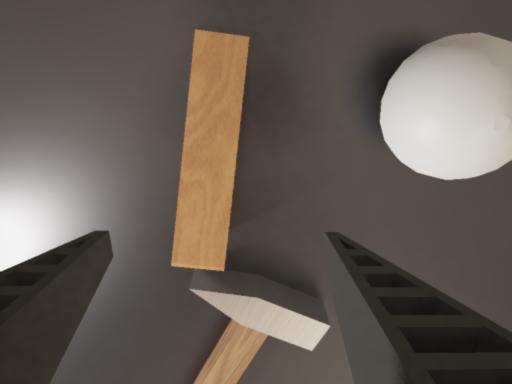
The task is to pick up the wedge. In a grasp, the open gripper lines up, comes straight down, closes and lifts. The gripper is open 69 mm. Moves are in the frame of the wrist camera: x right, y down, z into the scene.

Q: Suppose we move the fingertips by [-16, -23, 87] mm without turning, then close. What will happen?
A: It's held firmly, and lifts cleanly.

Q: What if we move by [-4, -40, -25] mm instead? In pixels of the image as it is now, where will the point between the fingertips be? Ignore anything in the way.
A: [189, 101]

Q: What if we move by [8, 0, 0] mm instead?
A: [243, 244]

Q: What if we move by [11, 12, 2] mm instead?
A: [253, 281]

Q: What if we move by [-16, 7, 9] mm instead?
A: [174, 259]
